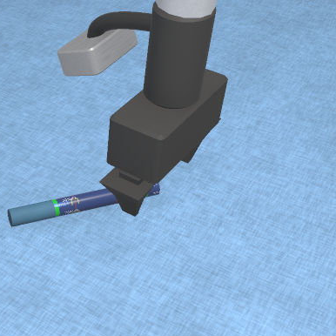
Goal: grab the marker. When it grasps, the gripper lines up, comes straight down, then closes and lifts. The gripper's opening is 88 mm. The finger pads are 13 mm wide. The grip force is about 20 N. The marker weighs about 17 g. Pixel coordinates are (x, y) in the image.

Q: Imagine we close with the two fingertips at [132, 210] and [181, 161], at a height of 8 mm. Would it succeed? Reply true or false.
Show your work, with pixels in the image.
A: Way in: clear.
The fingers overlap it by 8 mm from their tips.
They meet a corner or a slope.
That's too steep for friction to hold.
Answer: false
